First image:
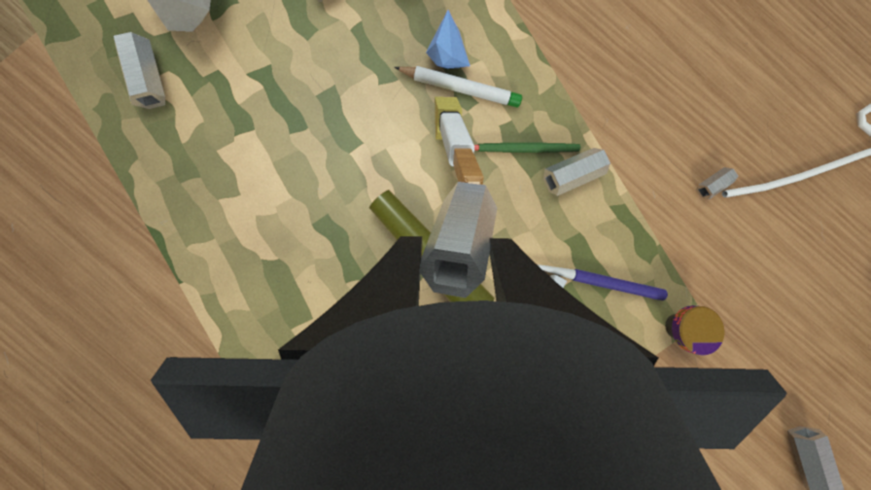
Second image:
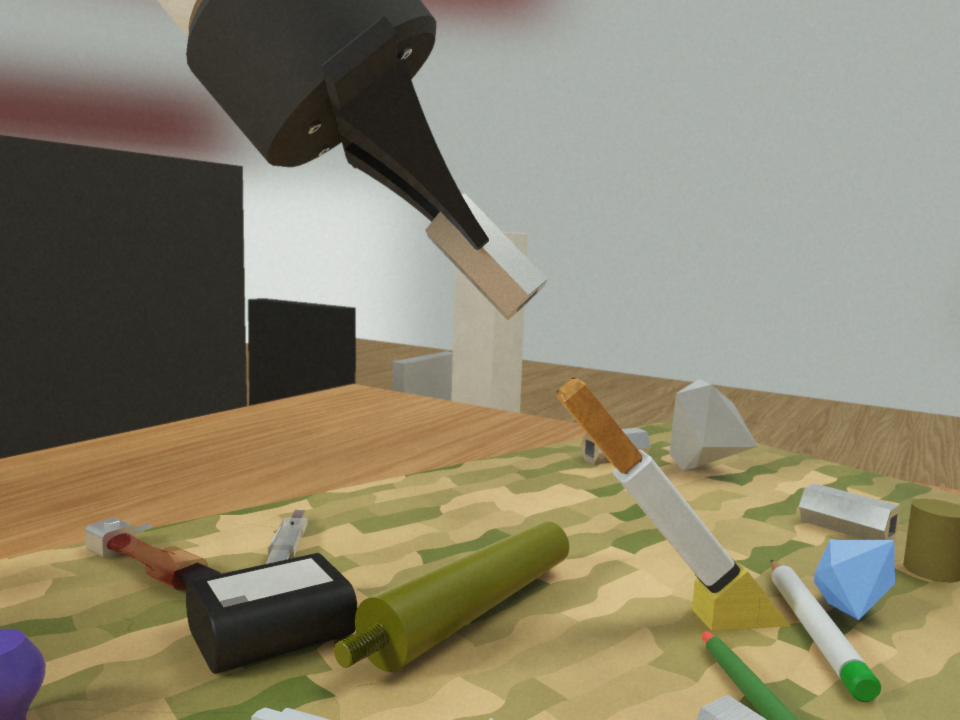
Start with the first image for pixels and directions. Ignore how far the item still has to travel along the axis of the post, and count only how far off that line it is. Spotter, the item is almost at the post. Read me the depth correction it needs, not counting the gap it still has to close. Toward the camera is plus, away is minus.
-10.3 mm

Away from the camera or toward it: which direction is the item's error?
Toward the camera.

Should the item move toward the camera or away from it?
away

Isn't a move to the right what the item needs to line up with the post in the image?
Yes

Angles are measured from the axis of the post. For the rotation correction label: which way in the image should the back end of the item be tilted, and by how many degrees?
Right, 17°
